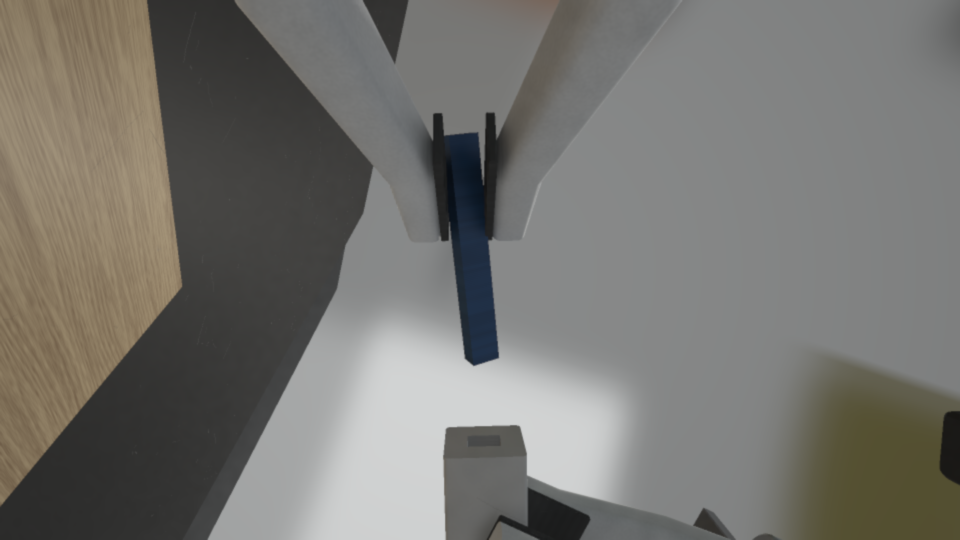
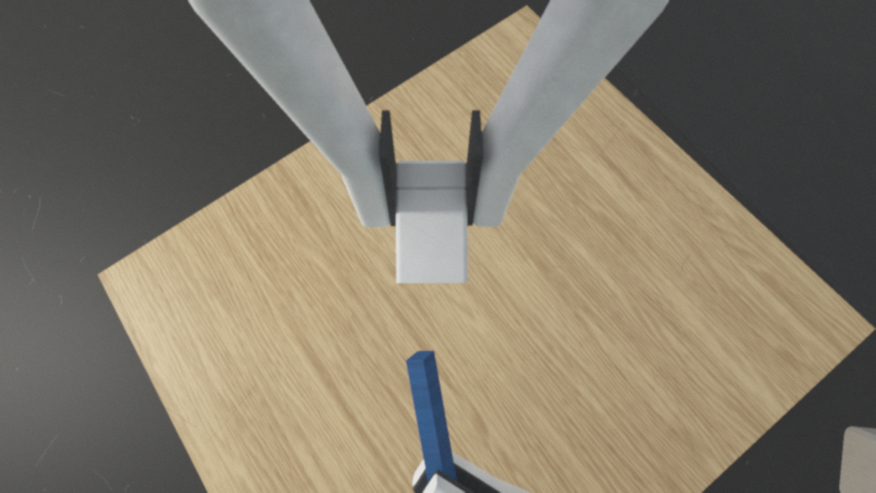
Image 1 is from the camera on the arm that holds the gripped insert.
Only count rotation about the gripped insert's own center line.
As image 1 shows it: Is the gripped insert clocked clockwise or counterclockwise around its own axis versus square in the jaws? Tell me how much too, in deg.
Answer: Counterclockwise, 25.1°
